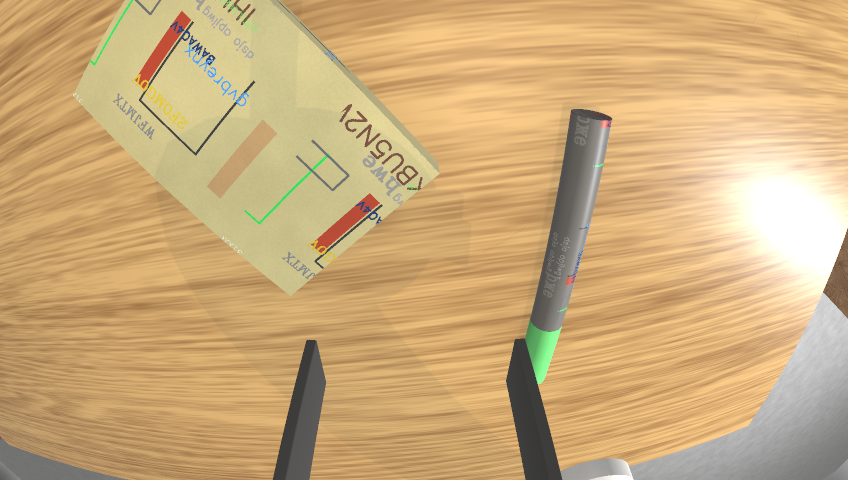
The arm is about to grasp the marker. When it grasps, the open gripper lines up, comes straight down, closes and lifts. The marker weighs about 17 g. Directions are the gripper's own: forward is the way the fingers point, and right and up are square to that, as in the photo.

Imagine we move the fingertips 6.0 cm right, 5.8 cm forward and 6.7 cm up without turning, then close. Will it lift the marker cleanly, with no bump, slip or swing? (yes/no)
yes

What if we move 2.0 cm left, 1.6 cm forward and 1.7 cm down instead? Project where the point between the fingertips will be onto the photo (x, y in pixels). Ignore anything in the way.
(362, 361)

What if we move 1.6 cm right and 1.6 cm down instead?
(461, 391)
